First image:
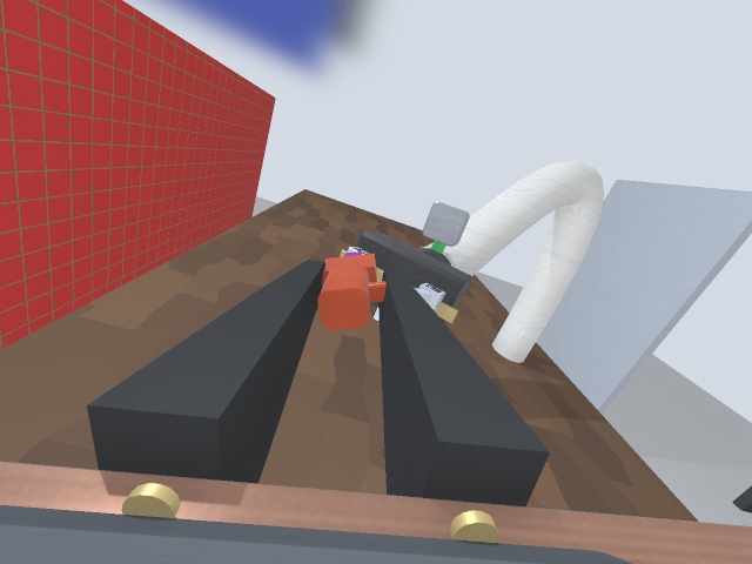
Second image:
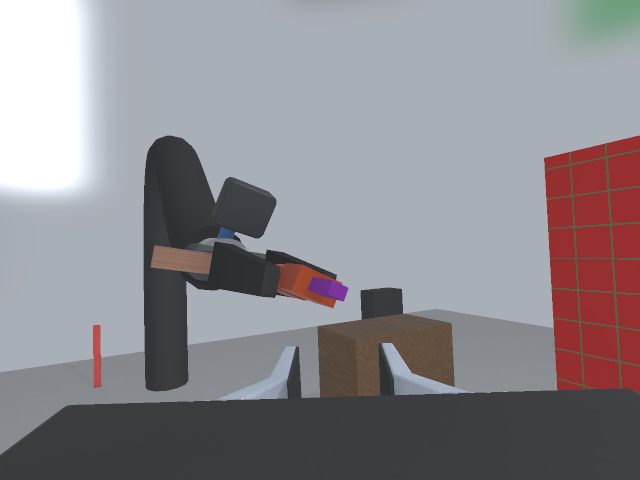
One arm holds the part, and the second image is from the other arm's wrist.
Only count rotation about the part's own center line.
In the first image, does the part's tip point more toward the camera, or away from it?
away
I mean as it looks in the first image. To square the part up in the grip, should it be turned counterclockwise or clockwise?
clockwise
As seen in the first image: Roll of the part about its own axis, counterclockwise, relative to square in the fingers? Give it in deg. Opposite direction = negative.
+15.1
